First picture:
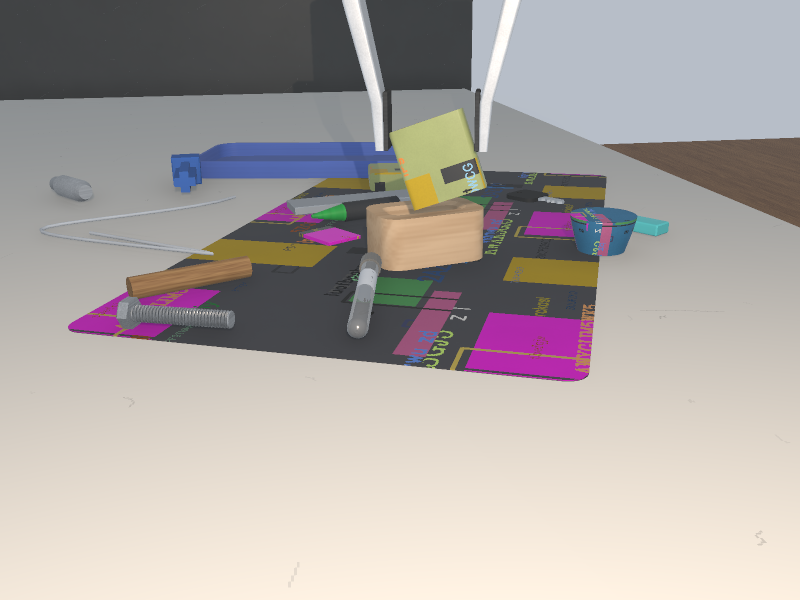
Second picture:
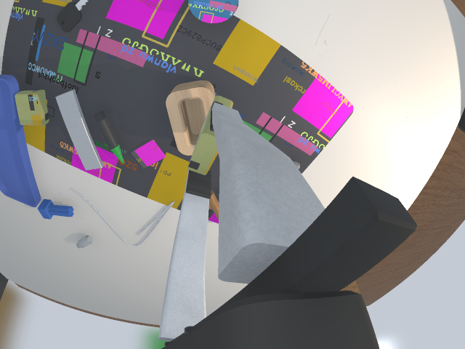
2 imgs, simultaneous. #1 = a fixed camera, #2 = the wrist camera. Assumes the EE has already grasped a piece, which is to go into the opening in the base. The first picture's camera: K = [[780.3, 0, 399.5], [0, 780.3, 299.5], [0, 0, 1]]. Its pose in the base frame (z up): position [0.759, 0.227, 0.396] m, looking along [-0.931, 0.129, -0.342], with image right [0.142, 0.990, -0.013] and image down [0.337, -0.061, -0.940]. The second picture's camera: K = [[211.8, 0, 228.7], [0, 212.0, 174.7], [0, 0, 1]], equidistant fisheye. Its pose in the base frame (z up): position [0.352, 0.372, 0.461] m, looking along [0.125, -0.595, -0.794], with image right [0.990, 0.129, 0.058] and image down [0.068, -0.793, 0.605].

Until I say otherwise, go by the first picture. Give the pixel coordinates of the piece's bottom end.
(450,197)
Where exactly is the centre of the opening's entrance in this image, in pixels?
(424,207)
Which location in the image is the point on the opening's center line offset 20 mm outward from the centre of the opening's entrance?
(424,171)
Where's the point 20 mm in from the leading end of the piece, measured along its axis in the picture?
(438,161)
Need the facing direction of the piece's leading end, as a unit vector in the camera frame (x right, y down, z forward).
[0.32, 0.92, 0.21]
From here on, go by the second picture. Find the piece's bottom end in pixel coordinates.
(216,117)
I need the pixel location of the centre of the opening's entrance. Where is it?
(194,123)
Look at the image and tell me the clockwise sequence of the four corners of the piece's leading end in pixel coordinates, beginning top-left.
(216,94), (234,101), (216,137), (200,131)
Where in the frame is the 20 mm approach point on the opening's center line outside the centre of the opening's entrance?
(192,134)
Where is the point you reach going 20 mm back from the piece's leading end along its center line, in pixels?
(210,134)
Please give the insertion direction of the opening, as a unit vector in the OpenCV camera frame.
[-0.06, -0.61, 0.79]
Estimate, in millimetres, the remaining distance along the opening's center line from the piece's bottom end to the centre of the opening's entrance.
9 mm
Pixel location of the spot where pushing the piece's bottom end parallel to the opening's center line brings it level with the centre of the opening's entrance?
(215,113)
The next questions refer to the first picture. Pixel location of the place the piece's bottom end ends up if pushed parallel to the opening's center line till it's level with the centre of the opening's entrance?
(450,214)
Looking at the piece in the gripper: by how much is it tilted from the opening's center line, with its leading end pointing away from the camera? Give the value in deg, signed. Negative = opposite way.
-6
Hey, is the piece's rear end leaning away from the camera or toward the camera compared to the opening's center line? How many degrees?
away, 6°
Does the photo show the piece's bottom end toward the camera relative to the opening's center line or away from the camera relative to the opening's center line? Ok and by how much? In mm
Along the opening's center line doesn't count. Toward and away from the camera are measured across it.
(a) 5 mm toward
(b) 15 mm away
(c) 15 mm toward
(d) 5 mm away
c
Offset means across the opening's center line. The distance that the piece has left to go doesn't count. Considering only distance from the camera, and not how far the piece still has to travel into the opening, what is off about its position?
It is too close to the camera
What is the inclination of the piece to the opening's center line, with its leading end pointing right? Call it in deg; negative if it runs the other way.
18
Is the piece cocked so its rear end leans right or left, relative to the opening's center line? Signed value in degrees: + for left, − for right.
18
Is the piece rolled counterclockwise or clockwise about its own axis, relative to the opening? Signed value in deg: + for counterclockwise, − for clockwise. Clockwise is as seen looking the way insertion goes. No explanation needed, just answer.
-29
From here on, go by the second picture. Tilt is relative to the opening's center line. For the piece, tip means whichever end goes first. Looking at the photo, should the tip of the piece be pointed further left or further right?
It should be pointed further left.
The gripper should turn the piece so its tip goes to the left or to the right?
So the tip goes to the left.
